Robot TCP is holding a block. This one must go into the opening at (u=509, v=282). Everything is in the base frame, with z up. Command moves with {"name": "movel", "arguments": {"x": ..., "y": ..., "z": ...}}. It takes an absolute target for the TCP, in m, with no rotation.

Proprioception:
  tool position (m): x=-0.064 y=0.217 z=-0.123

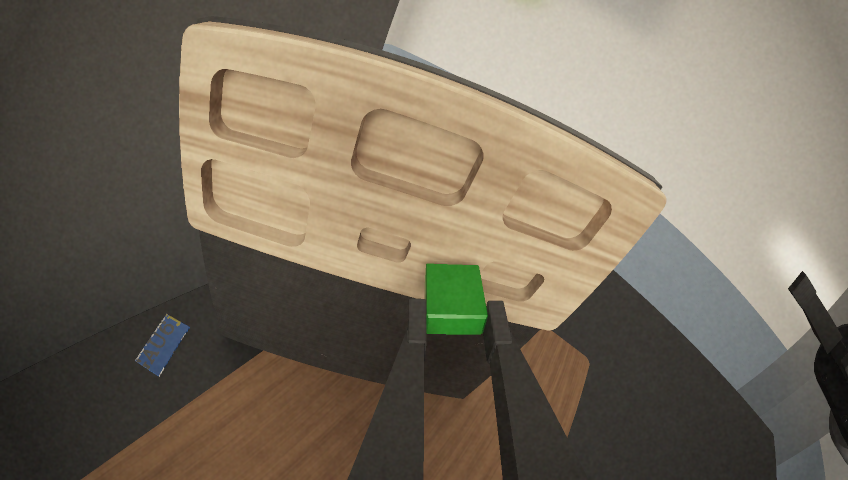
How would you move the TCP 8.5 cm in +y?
{"name": "movel", "arguments": {"x": -0.064, "y": 0.302, "z": -0.123}}
